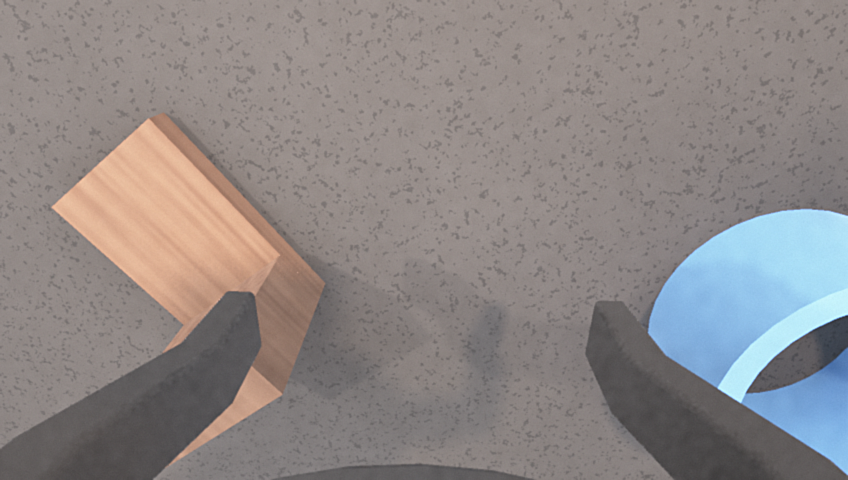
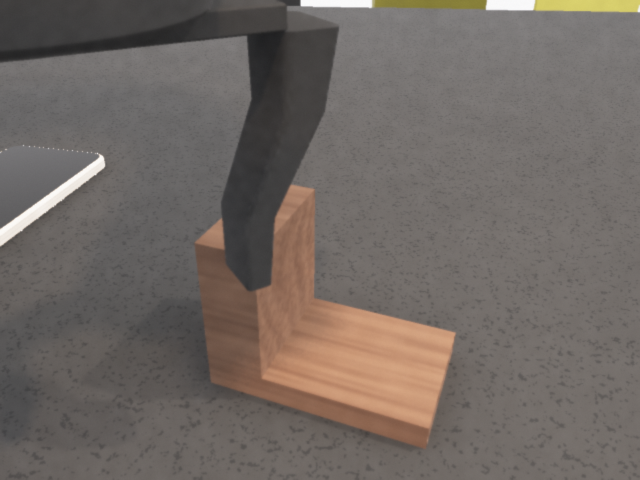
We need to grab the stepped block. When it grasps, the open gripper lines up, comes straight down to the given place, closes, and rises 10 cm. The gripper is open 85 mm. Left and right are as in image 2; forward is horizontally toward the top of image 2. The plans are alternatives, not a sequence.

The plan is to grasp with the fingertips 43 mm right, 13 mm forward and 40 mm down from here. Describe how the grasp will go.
The fingers miss it, and close on air.

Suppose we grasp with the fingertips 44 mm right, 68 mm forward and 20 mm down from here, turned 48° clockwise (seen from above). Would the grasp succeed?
Yes

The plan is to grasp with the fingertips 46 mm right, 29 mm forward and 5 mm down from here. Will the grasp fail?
Yes.

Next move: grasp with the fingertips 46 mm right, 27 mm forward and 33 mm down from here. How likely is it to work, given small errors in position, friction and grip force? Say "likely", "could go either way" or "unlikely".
unlikely

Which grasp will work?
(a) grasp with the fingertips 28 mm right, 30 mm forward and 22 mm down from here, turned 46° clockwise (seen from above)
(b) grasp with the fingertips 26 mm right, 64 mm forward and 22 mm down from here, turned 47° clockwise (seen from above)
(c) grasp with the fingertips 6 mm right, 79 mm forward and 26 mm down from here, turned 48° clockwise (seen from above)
(b)

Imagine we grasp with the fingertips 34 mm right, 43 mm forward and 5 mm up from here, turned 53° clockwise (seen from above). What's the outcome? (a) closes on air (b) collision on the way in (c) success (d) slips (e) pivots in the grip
a

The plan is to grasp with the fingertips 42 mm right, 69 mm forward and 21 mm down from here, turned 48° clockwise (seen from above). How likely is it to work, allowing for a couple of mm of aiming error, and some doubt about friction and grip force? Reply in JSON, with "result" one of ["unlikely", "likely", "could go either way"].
{"result": "likely"}

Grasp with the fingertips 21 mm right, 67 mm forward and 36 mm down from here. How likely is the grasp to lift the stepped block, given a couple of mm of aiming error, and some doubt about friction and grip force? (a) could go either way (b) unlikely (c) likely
a
